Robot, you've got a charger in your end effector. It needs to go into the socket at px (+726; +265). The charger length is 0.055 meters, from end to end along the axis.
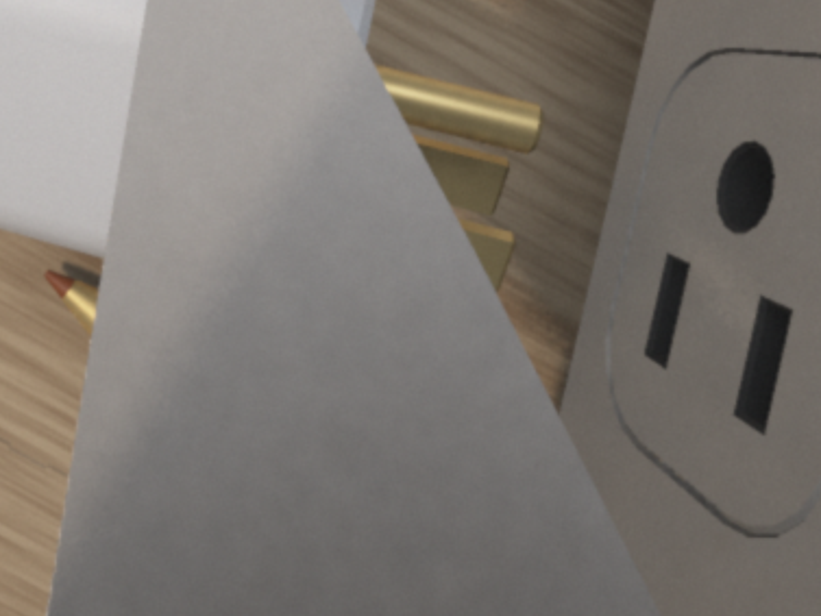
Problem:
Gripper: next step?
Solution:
Tilt the charger's tail end 10.9 degrees nearer to the camera, pivoting on its tip. Roll it 27.7 degrees anticlockwise, as seen from its tail end. Shift the charger 2.7 mm toward the bottom of the picture and 23.4 mm nearer to the camera. Then slide it straight in.
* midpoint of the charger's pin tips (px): (519,182)
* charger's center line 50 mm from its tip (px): (25,55)
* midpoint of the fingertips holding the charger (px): (174,79)
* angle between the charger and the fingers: 103.9 degrees
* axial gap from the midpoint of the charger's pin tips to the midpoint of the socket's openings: 6.9 mm
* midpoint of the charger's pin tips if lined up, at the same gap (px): (635,244)
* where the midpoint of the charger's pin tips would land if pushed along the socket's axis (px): (589,198)
